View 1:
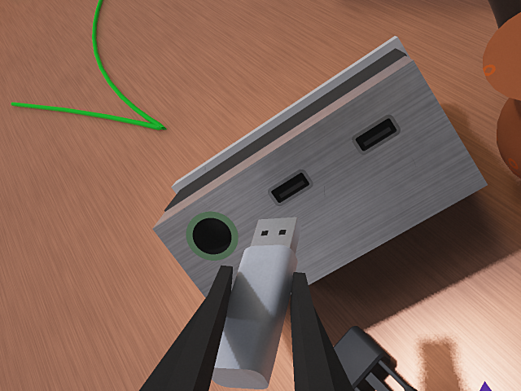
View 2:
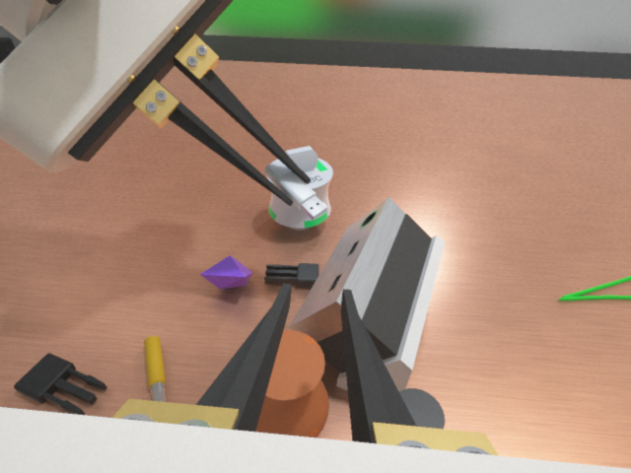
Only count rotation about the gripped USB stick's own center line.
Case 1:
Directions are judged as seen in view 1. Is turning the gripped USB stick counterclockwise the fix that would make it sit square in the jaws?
no

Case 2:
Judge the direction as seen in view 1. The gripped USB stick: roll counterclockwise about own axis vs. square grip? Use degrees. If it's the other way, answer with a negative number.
+22.1

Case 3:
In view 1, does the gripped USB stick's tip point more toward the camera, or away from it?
away

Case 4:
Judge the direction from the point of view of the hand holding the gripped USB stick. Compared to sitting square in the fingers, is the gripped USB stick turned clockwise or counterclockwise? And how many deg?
22.1° counterclockwise

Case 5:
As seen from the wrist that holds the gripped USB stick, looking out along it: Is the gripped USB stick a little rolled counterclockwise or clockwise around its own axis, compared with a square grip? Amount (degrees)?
22.1° counterclockwise
